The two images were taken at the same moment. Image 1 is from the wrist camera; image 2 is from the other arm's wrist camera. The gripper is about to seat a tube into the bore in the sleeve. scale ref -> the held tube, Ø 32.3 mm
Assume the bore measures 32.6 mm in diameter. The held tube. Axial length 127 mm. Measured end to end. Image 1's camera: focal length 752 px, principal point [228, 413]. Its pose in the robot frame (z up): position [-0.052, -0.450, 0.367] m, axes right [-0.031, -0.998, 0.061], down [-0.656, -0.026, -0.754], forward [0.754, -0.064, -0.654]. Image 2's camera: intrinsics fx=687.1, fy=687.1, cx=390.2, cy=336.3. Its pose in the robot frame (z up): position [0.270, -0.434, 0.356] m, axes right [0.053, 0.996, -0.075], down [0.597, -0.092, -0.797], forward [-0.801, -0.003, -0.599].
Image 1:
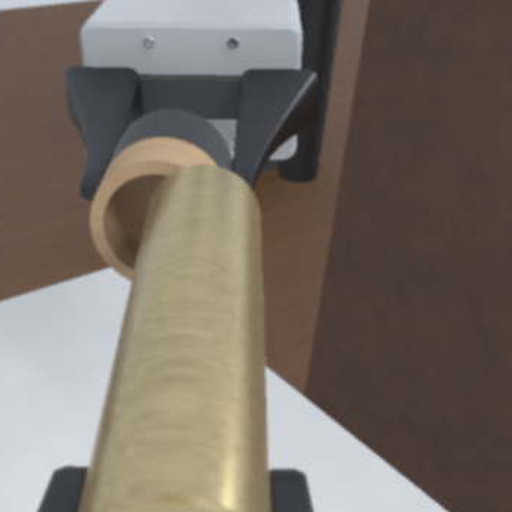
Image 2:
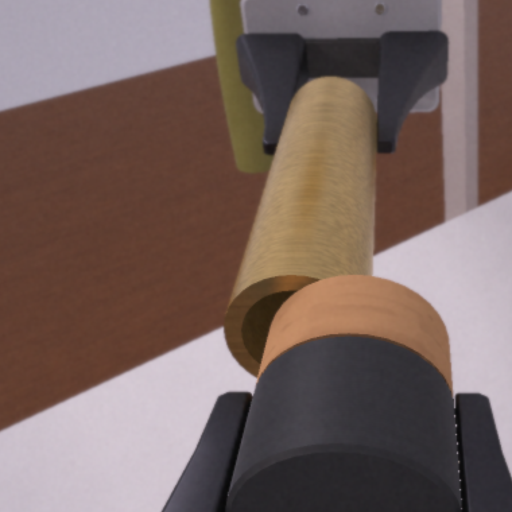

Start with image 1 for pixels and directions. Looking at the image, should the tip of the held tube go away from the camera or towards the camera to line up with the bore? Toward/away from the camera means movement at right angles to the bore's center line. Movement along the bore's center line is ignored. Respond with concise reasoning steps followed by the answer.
Image 1: leading end at [204, 219], bore at [158, 228]
Image 2: leading end at [297, 336], bore at [359, 350]
Let g be the gap along the axis, d the offset away from image 1's camera, and s the offset to the right in image 1
s ≈ 12.3 mm
In image 1 it looks -6.2 mm out along the axis: 0.44 g + 0.9 d - 0.06 s = -6.2
In image 2 it looks 1.9 mm out along the axis: 0.65 g - 0.72 d - 0.25 s = 1.9
Solving: g = 0.6 mm, d = -6.4 mm
=> away
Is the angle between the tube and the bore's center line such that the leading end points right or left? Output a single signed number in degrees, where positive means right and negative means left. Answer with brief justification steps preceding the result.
Leading end at [204, 219]
50 mm back along its center line: [195, 311]
If it were straight, that would be at [190, 309]
The difference has a component of 5.7 px right
At about 4.23 px/mm, that's 5.7 / 4.23 = 1.3 mm
Its tail end leans asin(1.3 / 50) = 1° that way, so its leading end points left
=> -1
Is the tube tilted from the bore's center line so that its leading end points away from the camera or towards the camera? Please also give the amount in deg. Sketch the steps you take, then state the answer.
If it were straight, the tube would be seen about 25° from end-on
It's seen about 25° from end-on
Its tail end leans 25 - 25 = 0°
=> 0°
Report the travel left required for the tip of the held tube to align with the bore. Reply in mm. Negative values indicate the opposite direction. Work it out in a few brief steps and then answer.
Leading end at [204, 219], bore at [158, 228]
Gap along the axis ≈ 0.6 mm
Pushed straight in, it lands at [204, 218]
Its miss has a component of 42.6 px right
Scale that way ≈ 3.47 px/mm
Offset = 42.6 / 3.47 = 12.3 mm
=> 12.3
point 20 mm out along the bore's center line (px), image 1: [150, 260]
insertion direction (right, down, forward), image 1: [0.04, -0.63, 0.78]
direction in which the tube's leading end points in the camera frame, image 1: [0.02, -0.64, 0.77]
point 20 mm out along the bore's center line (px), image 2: [363, 297]
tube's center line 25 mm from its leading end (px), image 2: [307, 274]
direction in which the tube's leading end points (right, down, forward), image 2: [0.01, 0.62, -0.78]
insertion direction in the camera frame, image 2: [-0.02, 0.63, -0.78]
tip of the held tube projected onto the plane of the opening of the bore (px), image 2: [297, 338]
